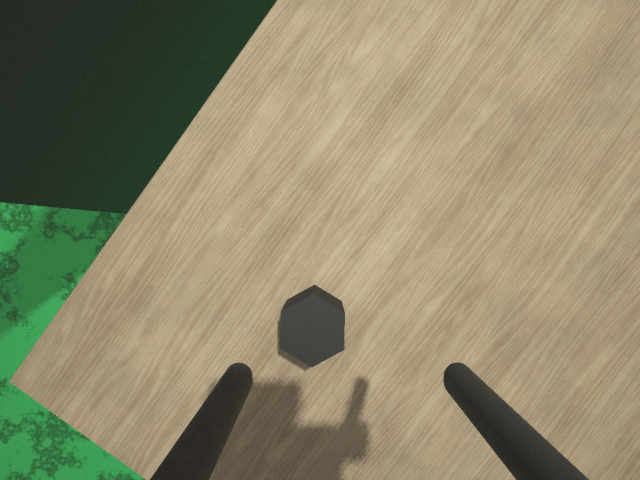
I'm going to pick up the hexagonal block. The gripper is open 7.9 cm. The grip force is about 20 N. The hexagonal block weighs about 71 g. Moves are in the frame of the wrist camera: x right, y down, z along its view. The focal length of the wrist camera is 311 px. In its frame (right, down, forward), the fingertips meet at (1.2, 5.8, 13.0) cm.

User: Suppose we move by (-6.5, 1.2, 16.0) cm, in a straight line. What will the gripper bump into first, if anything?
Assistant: The hexagonal block

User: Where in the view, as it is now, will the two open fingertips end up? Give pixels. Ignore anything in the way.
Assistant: (220, 314) and (305, 314)
